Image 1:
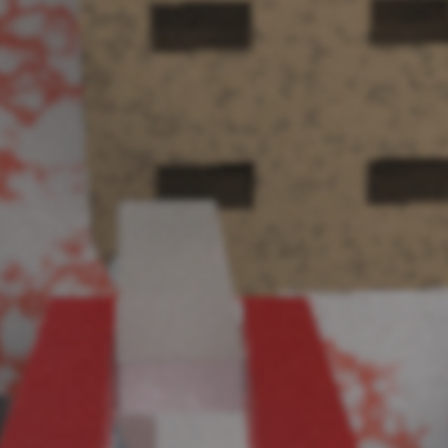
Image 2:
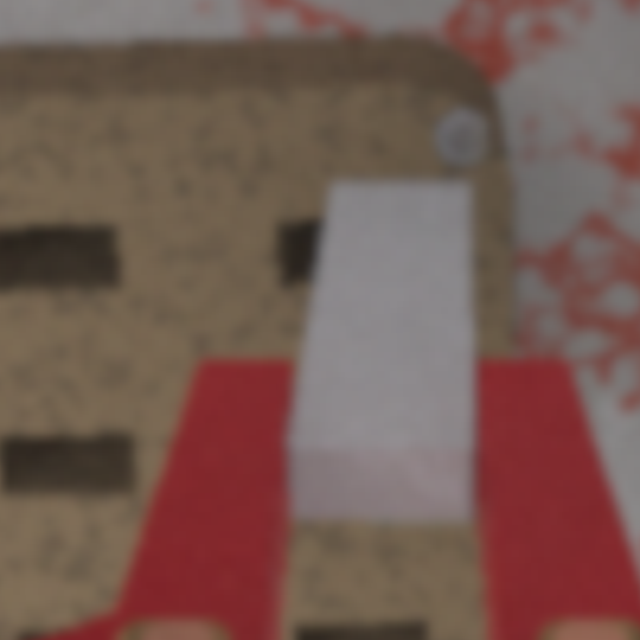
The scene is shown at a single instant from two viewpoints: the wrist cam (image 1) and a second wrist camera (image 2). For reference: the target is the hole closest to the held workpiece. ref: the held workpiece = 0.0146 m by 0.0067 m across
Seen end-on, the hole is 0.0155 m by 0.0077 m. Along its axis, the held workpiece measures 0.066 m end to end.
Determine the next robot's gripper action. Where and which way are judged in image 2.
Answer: Shift the held workpiece 6 mm left and 5 mm to the far side. Then push it straight in.
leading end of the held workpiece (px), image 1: [167, 223]
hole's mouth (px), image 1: [204, 187]
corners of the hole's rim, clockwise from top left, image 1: [153, 164], [255, 161], [255, 209], [155, 212]
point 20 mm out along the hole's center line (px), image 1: [208, 227]
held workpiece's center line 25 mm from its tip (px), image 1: [171, 274]
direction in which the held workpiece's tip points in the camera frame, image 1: [-0.03, -0.34, 0.94]
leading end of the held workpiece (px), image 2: [401, 211]
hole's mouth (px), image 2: [347, 251]
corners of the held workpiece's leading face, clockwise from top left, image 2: [332, 181], [470, 182], [469, 242], [333, 240]
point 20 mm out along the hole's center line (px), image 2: [342, 316]
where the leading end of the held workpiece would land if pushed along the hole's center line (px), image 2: [401, 206]
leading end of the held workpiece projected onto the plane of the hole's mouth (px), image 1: [167, 219]
